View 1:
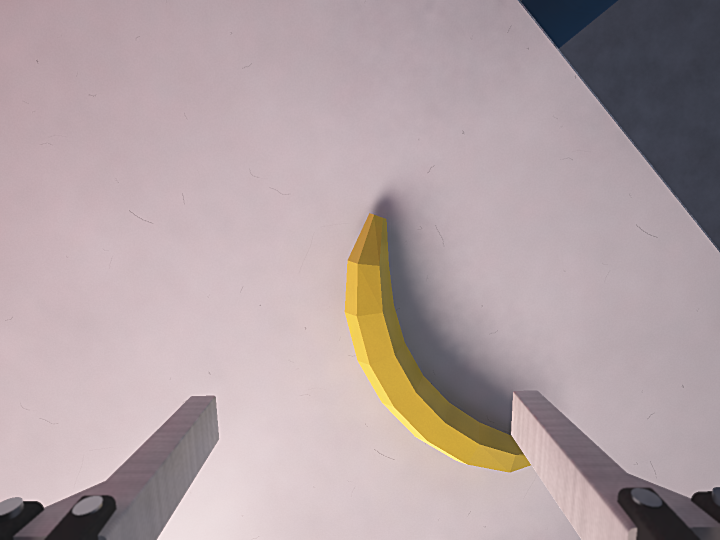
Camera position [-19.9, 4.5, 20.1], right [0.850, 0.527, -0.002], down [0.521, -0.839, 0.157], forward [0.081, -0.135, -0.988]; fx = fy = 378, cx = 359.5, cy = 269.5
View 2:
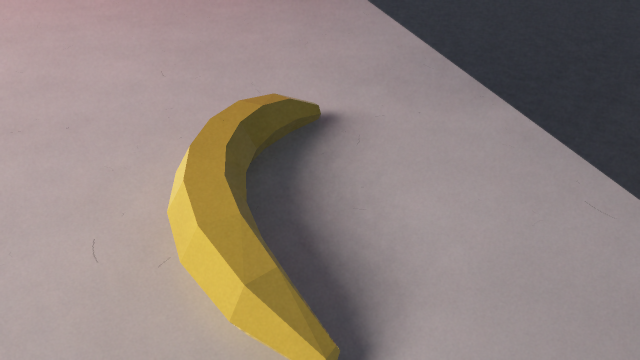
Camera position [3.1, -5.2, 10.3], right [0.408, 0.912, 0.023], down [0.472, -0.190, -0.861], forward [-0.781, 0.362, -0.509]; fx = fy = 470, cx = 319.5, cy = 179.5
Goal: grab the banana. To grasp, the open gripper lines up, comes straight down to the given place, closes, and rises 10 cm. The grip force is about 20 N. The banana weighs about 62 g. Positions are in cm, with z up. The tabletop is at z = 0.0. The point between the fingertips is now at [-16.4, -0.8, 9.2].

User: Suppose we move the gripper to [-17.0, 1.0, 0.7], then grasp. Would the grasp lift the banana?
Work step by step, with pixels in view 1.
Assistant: Open fingertips: [286, 297] and [461, 294]
Their height above the table: 0.7 cm
Way in: clear.
The fingers overlap it by 1.5 cm from their tips.
Width at the pads: 2.5 cm
Once gripped, the pads press on it about 10° from head-on.
Weight: about 62 g
Center of mass: [418, 377], 4.9 cm horizontally from the middle of where it's gripped
The pads can hold that.
Answer: Yes

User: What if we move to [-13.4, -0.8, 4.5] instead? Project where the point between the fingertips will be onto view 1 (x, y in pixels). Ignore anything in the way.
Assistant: [422, 392]

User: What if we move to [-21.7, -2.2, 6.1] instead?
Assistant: [229, 334]
